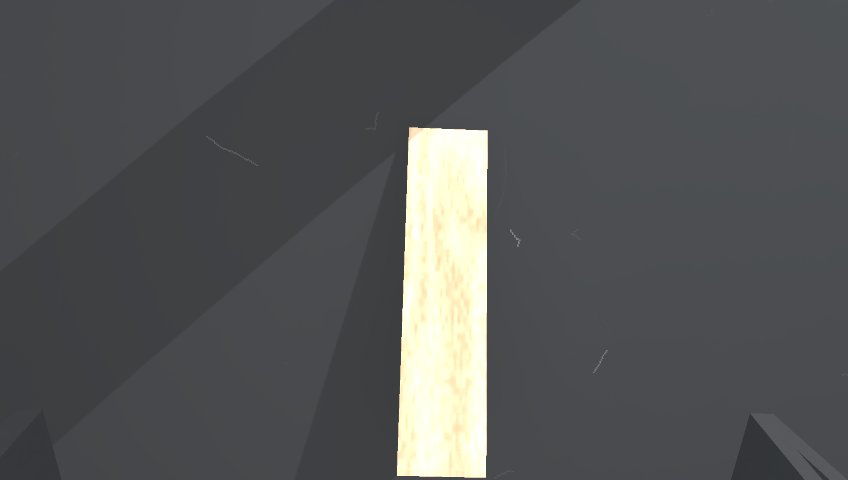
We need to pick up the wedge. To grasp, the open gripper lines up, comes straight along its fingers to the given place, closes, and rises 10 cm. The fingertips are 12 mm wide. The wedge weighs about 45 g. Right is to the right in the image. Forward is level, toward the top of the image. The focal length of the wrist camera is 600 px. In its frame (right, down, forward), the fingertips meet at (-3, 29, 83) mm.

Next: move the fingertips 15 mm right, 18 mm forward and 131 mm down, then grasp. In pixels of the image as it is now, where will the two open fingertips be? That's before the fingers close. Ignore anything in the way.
(311, 219) and (580, 223)

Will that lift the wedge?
Yes.

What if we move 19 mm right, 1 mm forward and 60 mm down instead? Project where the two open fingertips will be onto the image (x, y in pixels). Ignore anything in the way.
(282, 319) and (680, 323)

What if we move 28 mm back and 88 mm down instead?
(239, 393) and (567, 395)

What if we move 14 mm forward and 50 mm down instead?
(182, 272) and (619, 278)

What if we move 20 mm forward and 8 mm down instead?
(74, 288) and (718, 296)

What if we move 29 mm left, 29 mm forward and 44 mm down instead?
(21, 206) and (492, 213)
